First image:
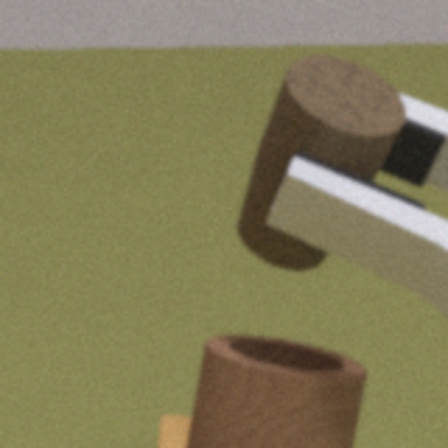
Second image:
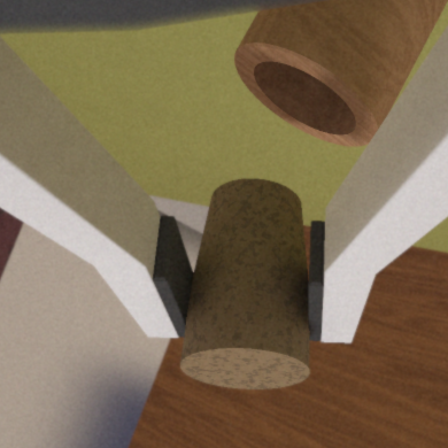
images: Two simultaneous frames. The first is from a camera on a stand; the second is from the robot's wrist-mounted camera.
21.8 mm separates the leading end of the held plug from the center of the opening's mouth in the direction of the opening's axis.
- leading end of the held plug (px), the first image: (281, 239)
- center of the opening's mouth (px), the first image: (286, 355)
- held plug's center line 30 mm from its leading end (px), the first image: (336, 116)
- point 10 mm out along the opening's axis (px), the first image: (296, 304)
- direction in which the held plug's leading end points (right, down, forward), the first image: [-0.30, 0.71, 0.63]
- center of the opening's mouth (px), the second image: (304, 100)
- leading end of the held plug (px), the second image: (256, 203)
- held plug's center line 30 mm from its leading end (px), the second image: (247, 344)
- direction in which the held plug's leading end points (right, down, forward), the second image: [0.01, -0.93, 0.37]
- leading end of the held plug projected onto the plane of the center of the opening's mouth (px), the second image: (306, 112)
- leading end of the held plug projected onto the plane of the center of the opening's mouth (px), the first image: (261, 350)
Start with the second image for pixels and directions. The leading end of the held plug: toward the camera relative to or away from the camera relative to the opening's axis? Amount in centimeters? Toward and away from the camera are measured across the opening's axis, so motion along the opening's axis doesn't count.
away, 0.48 cm
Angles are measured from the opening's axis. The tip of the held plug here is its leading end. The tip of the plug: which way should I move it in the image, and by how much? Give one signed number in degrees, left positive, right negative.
-20.7°
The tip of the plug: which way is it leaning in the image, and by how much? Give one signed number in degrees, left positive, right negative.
20.7°
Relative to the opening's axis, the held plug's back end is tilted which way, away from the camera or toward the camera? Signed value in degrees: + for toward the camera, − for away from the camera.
20.4
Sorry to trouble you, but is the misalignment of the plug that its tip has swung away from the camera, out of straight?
Yes
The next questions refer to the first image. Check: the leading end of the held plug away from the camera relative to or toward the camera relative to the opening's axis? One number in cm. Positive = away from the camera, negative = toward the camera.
0.02
